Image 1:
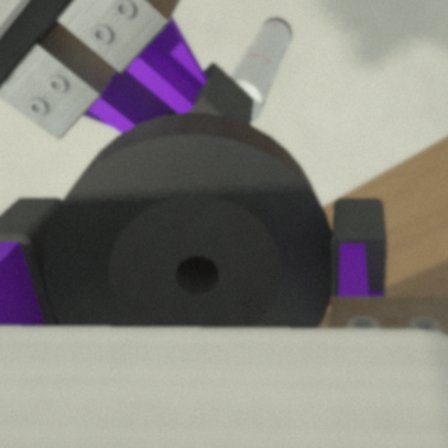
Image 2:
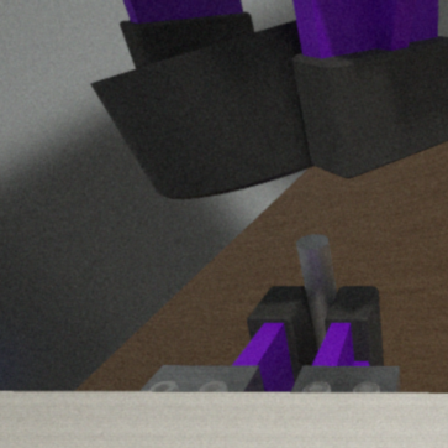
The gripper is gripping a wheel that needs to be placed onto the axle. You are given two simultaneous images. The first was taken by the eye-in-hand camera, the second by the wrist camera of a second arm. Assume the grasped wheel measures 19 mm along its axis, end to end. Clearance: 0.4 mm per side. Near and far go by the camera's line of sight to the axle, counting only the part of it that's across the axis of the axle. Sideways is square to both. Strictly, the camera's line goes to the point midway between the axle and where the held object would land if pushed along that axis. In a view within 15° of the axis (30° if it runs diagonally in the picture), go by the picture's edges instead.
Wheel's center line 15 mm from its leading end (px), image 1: (198, 264)
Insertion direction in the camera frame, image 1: [0.03, -0.50, 0.87]
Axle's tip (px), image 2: (312, 241)
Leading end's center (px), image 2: (287, 144)
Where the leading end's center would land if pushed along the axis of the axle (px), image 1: (218, 192)
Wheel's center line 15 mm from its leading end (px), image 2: (253, 64)
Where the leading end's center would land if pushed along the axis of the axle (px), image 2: (304, 232)
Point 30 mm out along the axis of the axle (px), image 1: (162, 255)
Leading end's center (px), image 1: (200, 234)

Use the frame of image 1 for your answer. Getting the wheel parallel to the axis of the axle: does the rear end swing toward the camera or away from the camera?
Away

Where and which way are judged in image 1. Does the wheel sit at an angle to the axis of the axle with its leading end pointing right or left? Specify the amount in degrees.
Left, 7 deg
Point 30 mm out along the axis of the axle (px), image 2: (285, 94)
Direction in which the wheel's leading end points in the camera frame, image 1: [-0.18, -0.36, 0.91]
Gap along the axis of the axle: 0.0197 m
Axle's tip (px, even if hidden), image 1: (197, 186)

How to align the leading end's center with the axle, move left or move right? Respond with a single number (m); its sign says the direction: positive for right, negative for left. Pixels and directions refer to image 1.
-0.0050

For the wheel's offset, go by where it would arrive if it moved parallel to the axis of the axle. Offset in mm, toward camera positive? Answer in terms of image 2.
-5.0 mm

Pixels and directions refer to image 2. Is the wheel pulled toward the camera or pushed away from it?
pushed
